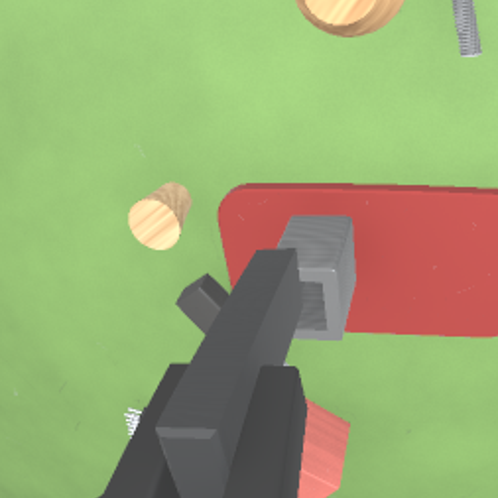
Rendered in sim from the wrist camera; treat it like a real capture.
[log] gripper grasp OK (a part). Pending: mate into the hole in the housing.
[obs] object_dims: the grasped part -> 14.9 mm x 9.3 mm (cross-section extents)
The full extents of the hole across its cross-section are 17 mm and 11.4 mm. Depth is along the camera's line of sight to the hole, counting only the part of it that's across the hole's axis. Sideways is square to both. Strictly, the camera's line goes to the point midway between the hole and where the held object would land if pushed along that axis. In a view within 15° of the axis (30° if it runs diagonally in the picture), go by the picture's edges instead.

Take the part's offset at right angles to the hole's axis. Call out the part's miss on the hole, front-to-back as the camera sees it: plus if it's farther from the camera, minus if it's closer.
-20.4 mm
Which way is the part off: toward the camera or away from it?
Toward the camera, 20.4 mm.
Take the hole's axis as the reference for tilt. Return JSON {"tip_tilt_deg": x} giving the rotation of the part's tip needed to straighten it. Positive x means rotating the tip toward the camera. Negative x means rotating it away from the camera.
{"tip_tilt_deg": 11}
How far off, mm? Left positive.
8.3 mm
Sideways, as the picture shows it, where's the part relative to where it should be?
Too far left
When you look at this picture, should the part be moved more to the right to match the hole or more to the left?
right
